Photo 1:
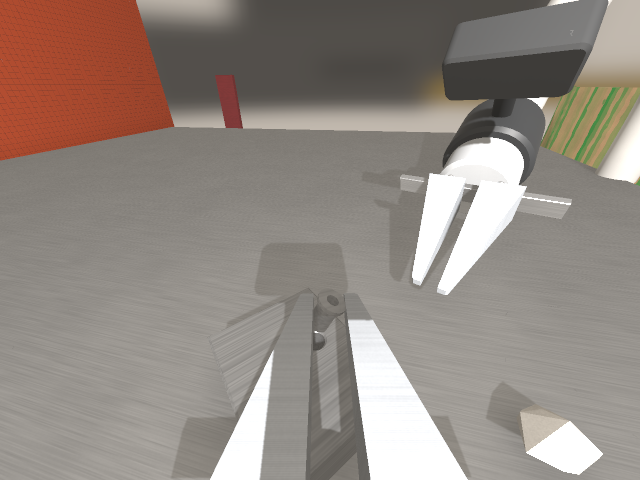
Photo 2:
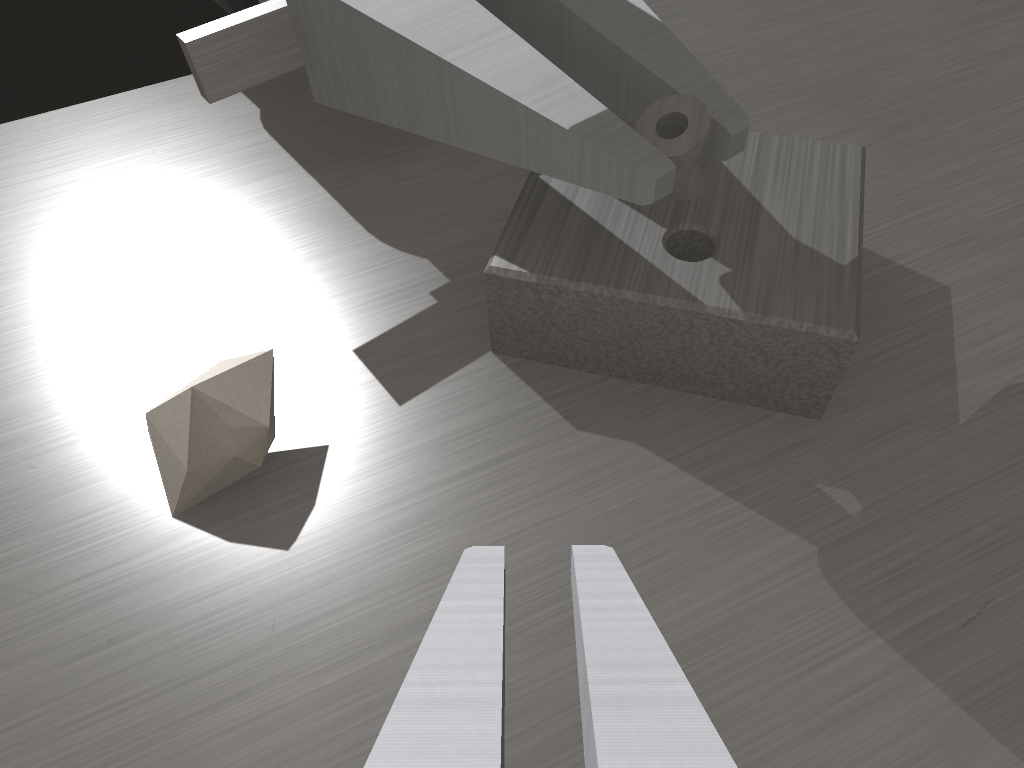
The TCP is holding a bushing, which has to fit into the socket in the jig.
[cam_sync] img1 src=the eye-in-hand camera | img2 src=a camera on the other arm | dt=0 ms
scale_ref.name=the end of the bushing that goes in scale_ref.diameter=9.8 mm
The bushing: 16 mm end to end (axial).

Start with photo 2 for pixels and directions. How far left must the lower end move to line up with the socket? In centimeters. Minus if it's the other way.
-0.3
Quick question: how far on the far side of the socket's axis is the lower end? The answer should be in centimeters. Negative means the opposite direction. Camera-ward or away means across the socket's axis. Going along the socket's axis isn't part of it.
0.0
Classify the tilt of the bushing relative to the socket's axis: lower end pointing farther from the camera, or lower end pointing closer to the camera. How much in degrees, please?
farther, 20°
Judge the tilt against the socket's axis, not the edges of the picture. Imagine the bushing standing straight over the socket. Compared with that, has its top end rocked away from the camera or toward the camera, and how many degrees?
Toward the camera, 20 degrees.
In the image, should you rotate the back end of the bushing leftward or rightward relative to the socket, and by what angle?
Rightward, 15°
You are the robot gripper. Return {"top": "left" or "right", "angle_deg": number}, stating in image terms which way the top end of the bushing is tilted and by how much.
{"top": "left", "angle_deg": 15}
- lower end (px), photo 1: x=317, y=323
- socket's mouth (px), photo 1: x=314, y=339
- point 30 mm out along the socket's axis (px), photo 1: x=313, y=297
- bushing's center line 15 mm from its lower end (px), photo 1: x=331, y=302
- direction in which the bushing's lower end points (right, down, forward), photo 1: [-0.40, 0.77, 0.49]
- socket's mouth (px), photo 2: x=690, y=242
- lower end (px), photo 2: x=687, y=178
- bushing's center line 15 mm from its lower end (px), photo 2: x=673, y=129
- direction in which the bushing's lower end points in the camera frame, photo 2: [0.37, 0.34, 0.86]
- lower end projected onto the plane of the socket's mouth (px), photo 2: x=676, y=240
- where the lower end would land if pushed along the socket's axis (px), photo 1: x=318, y=344
